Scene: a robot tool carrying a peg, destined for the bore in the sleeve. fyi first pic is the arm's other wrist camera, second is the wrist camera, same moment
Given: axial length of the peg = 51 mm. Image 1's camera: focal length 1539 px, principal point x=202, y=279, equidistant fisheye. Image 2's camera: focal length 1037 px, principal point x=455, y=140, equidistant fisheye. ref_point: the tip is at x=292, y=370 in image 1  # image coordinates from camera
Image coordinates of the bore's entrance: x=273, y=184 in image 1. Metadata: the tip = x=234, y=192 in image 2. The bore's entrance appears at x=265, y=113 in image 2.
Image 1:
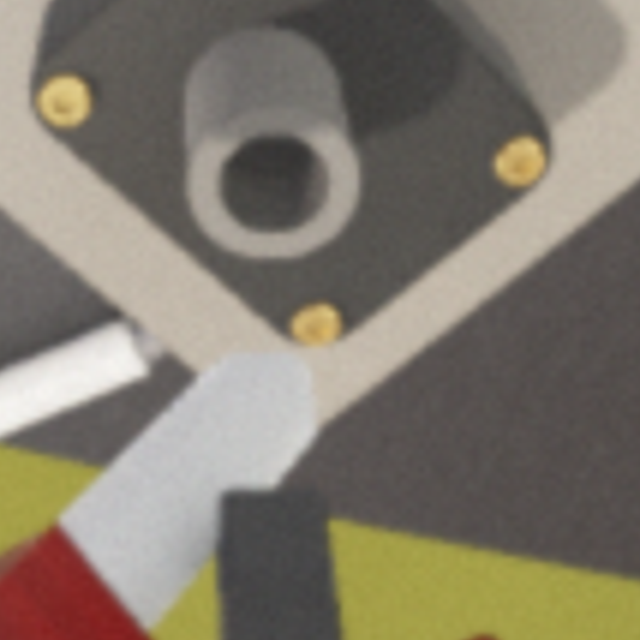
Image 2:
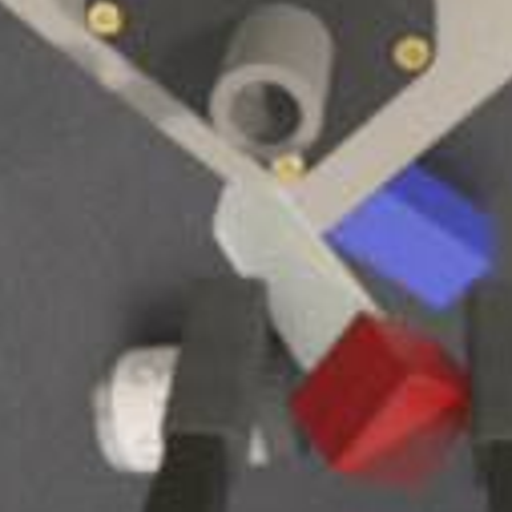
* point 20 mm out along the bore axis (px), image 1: x=286, y=280
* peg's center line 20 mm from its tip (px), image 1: x=188, y=483
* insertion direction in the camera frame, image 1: [-0.02, -0.52, 0.85]
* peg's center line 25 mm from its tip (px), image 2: x=309, y=296
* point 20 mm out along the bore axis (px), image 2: x=248, y=183
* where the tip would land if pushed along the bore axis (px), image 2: x=262, y=89
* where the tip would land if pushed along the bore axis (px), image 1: x=274, y=222
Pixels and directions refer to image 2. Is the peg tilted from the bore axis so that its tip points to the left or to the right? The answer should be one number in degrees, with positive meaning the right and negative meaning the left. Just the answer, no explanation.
-29
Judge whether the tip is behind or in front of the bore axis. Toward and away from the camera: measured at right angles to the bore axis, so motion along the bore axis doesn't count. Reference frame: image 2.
in front
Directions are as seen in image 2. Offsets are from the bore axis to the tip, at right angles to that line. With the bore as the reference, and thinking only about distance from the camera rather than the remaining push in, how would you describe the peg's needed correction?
Further from the camera
